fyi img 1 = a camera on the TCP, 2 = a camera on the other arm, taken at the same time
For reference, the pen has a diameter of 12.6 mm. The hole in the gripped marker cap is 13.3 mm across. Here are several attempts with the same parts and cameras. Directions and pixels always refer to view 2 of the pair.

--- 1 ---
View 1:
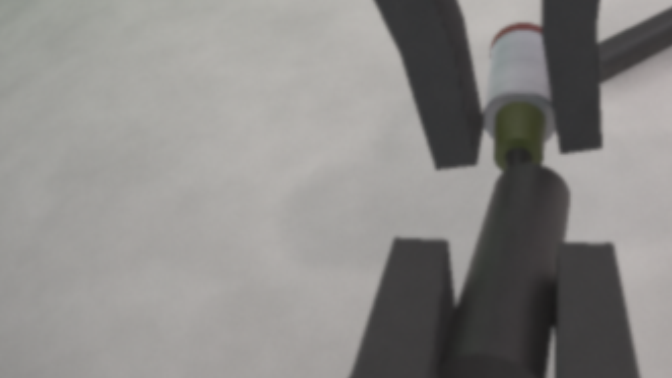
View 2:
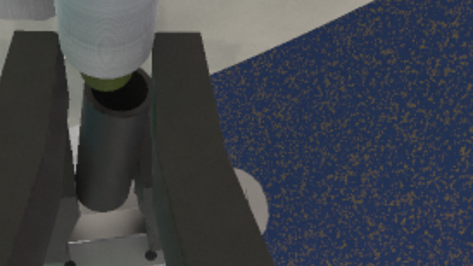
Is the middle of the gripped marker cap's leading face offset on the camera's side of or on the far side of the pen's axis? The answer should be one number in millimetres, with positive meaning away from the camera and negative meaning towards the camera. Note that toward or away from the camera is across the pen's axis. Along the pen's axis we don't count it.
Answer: +0.7
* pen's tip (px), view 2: (106, 83)
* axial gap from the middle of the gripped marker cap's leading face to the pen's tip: 3.4 mm

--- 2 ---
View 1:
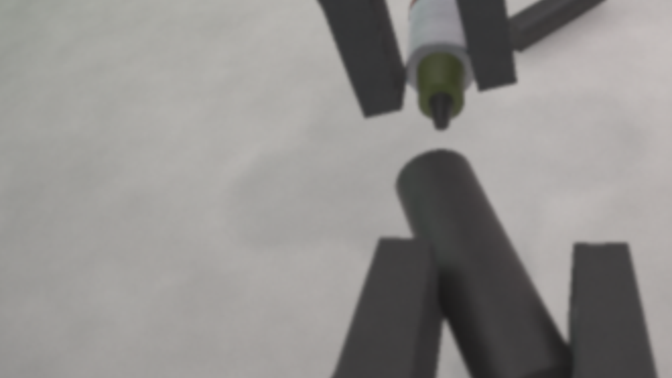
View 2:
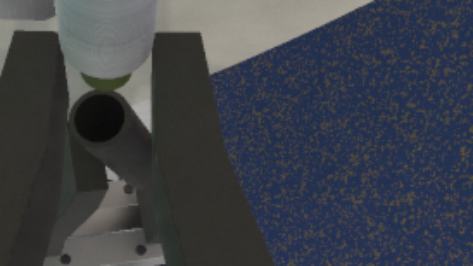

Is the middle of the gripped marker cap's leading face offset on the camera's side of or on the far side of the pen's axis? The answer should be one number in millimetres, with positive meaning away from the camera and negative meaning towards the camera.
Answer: -0.8
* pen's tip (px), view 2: (106, 83)
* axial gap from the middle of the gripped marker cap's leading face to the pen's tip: 19.3 mm

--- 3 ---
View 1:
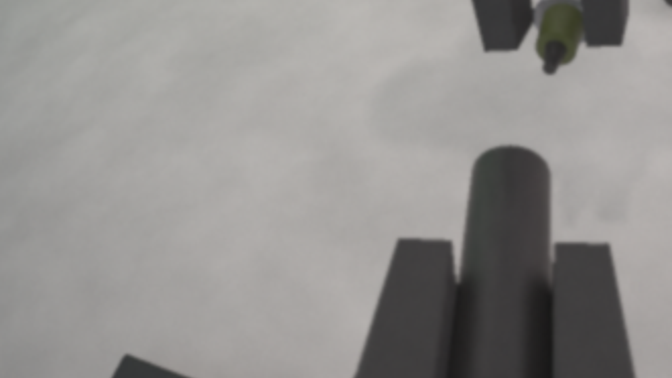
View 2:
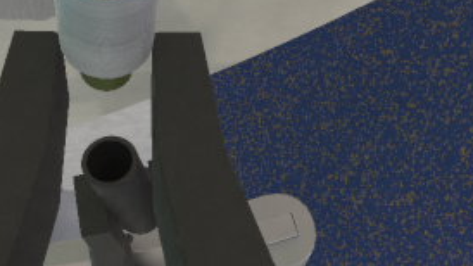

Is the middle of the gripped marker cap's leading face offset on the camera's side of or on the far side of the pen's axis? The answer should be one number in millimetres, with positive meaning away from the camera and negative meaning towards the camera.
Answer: -5.4
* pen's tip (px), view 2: (106, 83)
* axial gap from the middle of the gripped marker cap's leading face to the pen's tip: 42.2 mm
